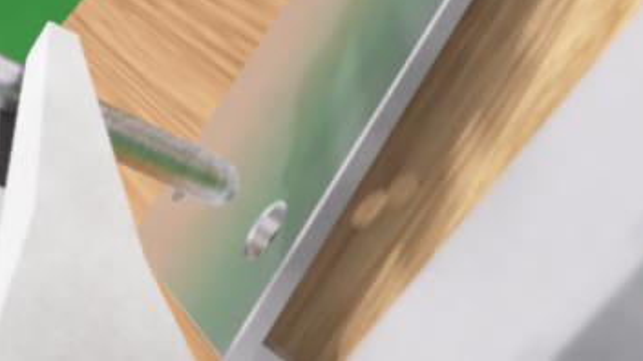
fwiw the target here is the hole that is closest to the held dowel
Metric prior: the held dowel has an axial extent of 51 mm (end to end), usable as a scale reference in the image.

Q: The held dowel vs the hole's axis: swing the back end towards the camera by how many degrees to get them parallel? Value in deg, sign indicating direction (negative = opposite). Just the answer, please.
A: -12.7

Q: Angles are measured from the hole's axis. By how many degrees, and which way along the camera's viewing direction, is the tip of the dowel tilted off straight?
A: 12.7° away from the camera

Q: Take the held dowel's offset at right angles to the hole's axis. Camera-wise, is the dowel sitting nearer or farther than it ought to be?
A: nearer

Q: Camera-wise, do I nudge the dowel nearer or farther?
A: farther
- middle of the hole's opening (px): (264, 229)
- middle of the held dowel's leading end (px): (234, 189)
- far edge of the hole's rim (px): (256, 223)
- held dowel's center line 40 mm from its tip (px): (8, 84)
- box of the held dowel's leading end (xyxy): [227, 178, 240, 200]
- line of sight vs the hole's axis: 71.5 degrees
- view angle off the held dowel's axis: 61.9 degrees
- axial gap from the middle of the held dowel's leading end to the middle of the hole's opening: 8.0 mm
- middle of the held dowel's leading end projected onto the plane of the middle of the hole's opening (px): (276, 221)
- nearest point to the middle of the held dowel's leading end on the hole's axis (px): (222, 198)
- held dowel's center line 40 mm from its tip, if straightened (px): (28, 36)
